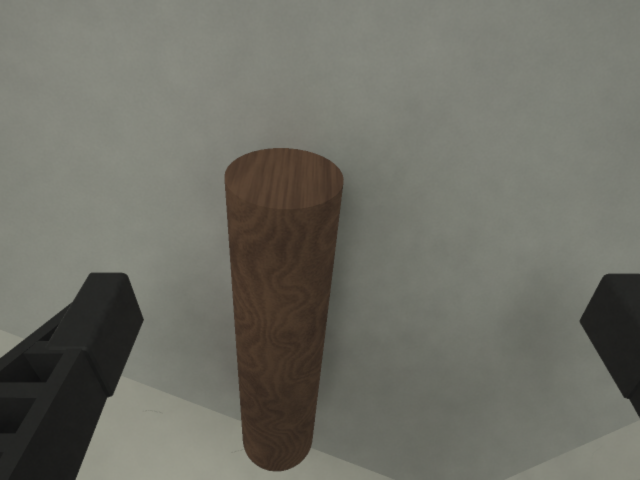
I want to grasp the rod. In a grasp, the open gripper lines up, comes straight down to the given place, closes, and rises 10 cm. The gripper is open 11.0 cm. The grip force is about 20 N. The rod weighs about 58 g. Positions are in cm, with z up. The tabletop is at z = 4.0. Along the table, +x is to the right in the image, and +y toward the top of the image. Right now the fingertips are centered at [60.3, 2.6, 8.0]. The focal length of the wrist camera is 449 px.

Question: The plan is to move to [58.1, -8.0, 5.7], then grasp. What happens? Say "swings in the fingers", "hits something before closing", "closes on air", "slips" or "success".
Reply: success
